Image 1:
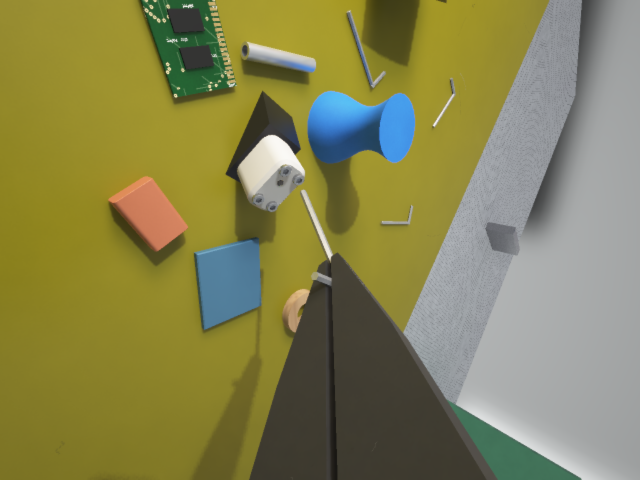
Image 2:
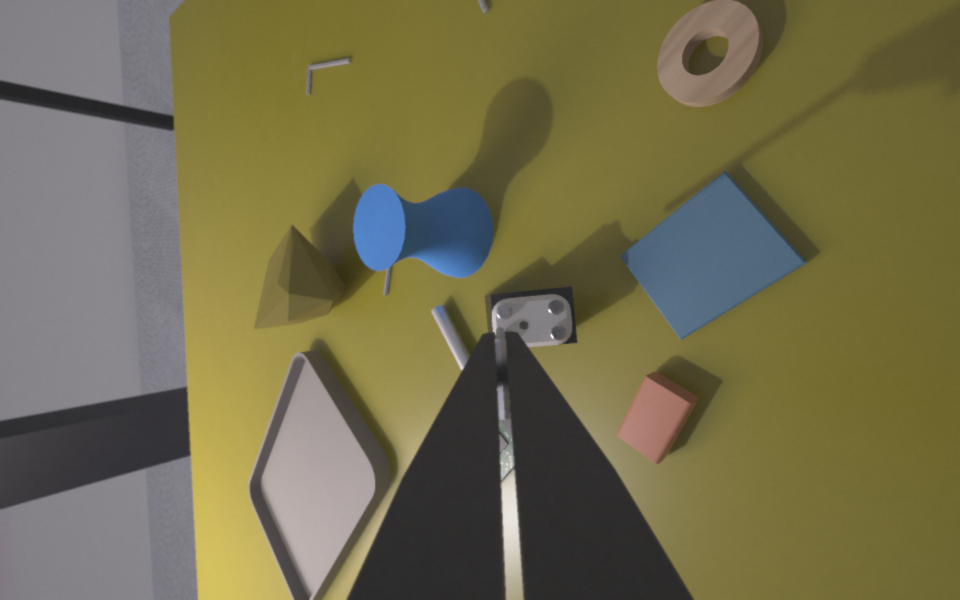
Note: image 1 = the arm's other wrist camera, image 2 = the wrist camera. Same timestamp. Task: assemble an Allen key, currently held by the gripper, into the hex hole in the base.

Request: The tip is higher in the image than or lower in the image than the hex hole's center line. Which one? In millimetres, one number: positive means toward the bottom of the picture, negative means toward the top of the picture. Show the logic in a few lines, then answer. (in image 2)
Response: Tip at (499, 330), hex hole at (523, 325)
Gap along the axis ≈ 15.8 mm
Pushed straight in, it lands at (504, 327)
Its miss has a component of 2.0 px toward the bottom of the picture
Scale that way ≈ 2.55 px/mm
Offset = 2.0 / 2.55 = 0.8 mm
Final answer: +0.8
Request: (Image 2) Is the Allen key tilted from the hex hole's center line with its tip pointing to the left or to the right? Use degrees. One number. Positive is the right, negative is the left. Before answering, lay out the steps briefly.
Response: Tip at (499, 330)
50 mm back along its center line: (500, 344)
If it were straight, that would be at (478, 347)
The difference has a component of 21.8 px to the right
At about 3.98 px/mm, that's 21.8 / 3.98 = 5.5 mm
Its rear end leans asin(5.5 / 50) = 6° that way, so its tip points to the left
Final answer: -6
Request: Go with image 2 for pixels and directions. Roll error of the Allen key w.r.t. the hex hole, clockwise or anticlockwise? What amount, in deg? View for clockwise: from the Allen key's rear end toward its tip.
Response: Hard to tell from this view: somewhere between 19 deg clockwise and 11 deg anticlockwise. A closer look or another angle would help.
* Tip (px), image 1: (302, 191)
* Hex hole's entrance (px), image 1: (280, 183)
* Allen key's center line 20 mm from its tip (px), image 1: (316, 224)
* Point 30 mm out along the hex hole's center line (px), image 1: (302, 223)
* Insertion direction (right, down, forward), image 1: [-0.39, -0.69, 0.61]
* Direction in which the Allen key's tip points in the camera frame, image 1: [-0.31, -0.76, 0.57]
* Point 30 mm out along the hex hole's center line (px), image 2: (518, 332)
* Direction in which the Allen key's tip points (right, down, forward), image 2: [0.04, 0.00, 1.00]
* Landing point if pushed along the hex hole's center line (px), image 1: (290, 172)
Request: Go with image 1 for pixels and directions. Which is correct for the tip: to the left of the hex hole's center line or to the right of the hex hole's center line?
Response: Right
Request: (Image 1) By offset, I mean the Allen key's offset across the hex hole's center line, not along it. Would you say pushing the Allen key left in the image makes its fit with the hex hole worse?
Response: No
